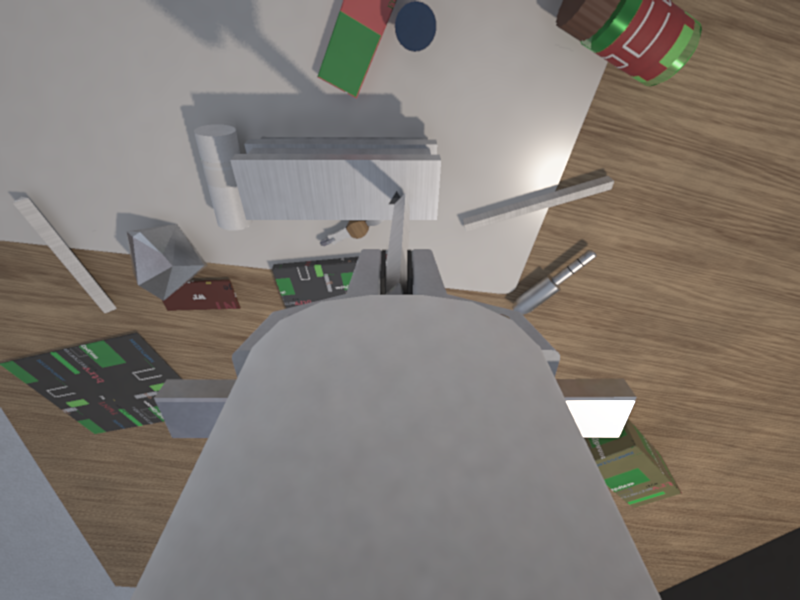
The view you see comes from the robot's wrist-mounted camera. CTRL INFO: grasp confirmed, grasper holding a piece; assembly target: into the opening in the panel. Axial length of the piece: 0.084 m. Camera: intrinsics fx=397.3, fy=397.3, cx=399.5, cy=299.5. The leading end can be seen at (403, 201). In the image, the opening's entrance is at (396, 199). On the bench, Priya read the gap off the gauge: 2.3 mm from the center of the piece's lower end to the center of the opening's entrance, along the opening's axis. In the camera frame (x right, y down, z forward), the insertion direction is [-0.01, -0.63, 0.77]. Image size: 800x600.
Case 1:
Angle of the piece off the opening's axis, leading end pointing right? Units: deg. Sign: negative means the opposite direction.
2.2
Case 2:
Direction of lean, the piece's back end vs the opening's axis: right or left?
left
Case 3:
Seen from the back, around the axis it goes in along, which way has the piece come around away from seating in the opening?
Clockwise
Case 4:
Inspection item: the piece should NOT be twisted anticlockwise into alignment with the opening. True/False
False
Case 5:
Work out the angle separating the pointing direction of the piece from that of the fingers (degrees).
2.3
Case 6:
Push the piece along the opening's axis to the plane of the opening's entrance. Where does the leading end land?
(403, 199)
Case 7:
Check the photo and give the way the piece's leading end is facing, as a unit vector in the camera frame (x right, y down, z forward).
[0.03, -0.54, 0.84]
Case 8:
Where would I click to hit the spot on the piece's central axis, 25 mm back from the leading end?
(401, 221)
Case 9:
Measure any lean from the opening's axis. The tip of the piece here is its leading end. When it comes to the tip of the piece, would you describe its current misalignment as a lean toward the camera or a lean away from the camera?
Away
